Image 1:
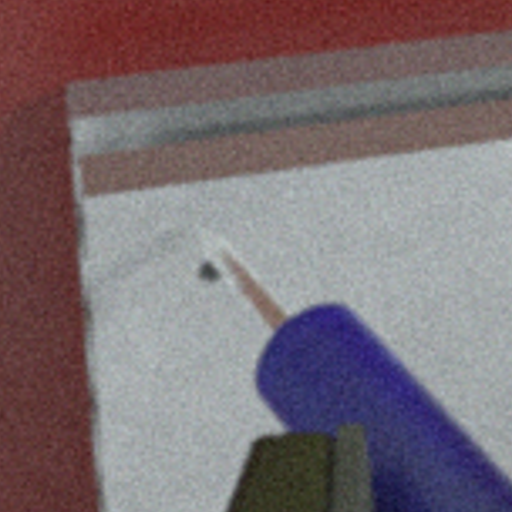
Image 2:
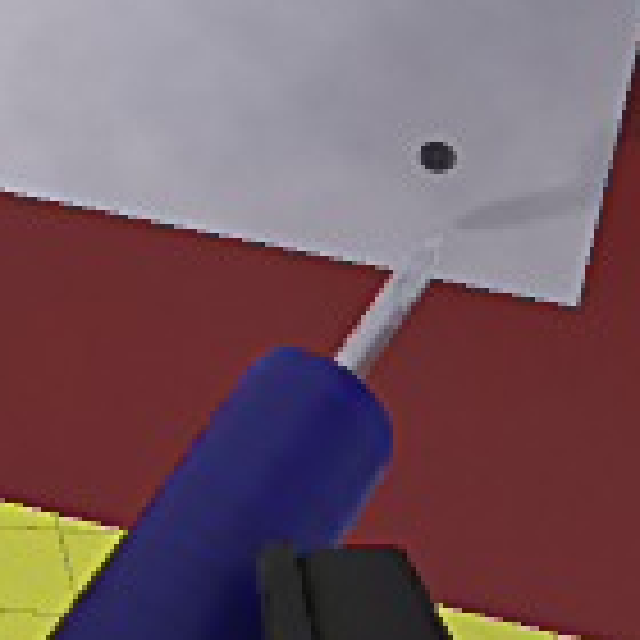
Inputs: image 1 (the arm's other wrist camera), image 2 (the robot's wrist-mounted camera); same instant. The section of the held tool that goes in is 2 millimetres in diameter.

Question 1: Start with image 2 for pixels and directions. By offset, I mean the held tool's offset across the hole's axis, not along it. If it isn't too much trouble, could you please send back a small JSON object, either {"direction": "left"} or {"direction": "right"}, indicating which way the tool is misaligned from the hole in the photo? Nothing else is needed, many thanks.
{"direction": "right"}
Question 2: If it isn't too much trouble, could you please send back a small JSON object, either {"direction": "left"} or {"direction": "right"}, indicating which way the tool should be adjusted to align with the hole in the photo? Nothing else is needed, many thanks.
{"direction": "left"}
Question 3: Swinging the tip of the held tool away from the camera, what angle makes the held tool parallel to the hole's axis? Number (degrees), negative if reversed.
1.1
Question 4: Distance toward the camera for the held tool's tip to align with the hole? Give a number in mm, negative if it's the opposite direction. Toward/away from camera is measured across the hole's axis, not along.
5.4
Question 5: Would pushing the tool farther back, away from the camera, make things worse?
Yes
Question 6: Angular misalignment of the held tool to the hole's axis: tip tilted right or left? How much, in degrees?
17.4° right
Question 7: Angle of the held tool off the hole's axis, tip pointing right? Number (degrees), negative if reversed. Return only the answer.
17.4
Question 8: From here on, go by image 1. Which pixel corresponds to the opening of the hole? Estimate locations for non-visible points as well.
(211, 271)
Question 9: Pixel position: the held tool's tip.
(200, 229)
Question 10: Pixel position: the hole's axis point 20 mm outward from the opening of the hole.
(253, 442)
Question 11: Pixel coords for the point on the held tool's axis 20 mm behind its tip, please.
(320, 368)
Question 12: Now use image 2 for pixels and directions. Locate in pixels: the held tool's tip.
(439, 236)
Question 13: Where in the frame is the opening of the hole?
(437, 157)
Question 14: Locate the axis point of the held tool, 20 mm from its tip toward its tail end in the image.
(305, 432)
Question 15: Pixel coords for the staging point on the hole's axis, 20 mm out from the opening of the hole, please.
(410, 371)
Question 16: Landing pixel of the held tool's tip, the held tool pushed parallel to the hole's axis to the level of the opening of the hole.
(440, 227)
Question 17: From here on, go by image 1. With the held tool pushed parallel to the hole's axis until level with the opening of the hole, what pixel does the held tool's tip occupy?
(198, 222)
